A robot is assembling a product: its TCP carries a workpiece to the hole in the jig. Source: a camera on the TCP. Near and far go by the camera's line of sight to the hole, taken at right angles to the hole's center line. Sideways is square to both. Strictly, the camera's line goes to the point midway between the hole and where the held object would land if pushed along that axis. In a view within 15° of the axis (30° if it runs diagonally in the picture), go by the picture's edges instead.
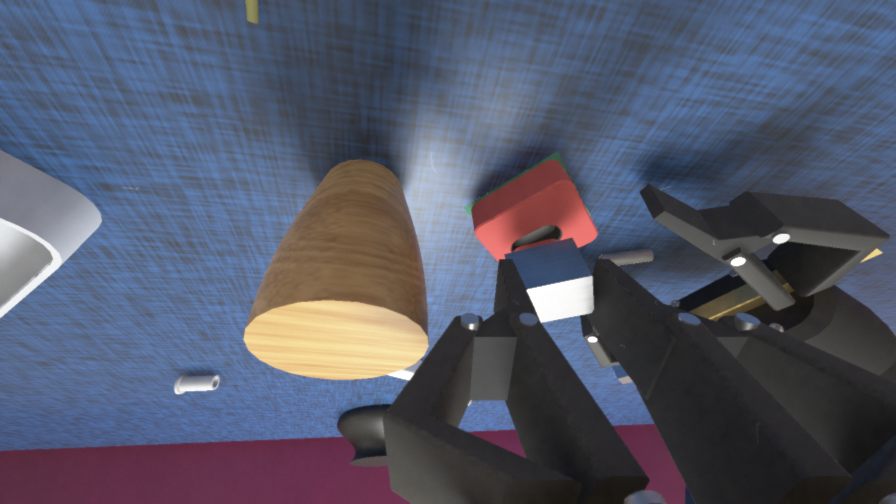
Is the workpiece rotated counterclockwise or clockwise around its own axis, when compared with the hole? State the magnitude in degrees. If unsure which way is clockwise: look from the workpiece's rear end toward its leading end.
Clockwise, 16.7°
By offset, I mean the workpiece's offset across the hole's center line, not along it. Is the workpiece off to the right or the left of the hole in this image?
The left
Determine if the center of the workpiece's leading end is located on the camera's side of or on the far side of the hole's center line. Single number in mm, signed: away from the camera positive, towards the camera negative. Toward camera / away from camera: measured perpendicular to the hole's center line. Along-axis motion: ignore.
-3.0
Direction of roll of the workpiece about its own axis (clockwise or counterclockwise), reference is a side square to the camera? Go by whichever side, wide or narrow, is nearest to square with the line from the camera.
Clockwise
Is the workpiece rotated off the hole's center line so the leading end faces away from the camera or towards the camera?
Away
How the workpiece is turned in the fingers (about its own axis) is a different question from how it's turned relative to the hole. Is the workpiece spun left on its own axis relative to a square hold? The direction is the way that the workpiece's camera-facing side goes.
Yes
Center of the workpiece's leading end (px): (536, 252)
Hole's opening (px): (536, 242)
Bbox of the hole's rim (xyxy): [512, 226, 560, 256]
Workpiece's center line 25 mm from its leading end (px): (552, 295)
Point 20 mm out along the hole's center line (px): (547, 273)
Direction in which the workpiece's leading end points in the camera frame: [0.02, -0.65, 0.76]
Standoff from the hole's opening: 9.0 mm
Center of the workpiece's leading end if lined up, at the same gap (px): (541, 255)
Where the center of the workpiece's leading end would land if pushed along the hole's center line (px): (531, 238)
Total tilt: 2.6°
